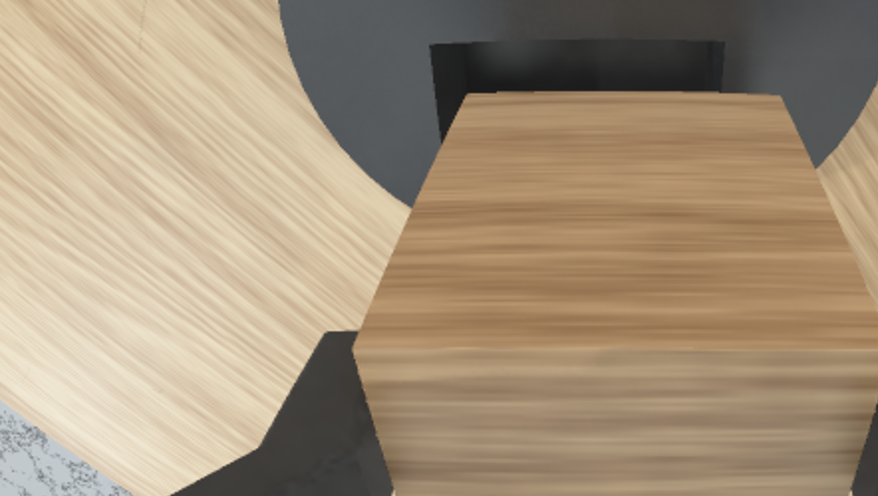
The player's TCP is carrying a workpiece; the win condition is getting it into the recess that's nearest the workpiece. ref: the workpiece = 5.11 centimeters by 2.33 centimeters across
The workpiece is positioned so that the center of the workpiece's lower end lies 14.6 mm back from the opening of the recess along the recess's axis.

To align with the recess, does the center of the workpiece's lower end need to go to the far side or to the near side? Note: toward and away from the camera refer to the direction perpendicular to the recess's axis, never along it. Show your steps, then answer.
Leading end at (623, 154), recess at (576, 101)
Gap along the axis ≈ 14.6 mm
Pushed straight in, it lands at (623, 118)
Its miss has a component of 13.8 px to the far side
Scale that way ≈ 4.89 px/mm
Offset = 13.8 / 4.89 = 2.8 mm
=> near side

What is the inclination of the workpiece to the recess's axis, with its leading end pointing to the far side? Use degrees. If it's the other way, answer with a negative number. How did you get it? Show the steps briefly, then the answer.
Leading end at (623, 154)
50 mm back along its center line: (622, 340)
If it were straight, that would be at (620, 353)
The difference has a component of 13.2 px to the near side
At about 6.42 px/mm, that's 13.2 / 6.42 = 2.1 mm
Its back end leans asin(2.1 / 50) = 2° that way, so its leading end points to the far side
=> 2

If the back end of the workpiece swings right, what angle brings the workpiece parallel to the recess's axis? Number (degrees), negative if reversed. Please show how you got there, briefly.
Leading end at (623, 154)
50 mm back along its center line: (622, 340)
If it were straight, that would be at (620, 353)
The difference has a component of 0.1 px right
At about 8.56 px/mm, that's 0.1 / 8.56 = 0.0 mm
Its back end leans asin(0.0 / 50) = 0° that way
=> 0

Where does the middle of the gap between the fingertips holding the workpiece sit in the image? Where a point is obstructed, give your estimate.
(622, 379)

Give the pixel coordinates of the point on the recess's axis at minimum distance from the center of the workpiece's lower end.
(571, 136)
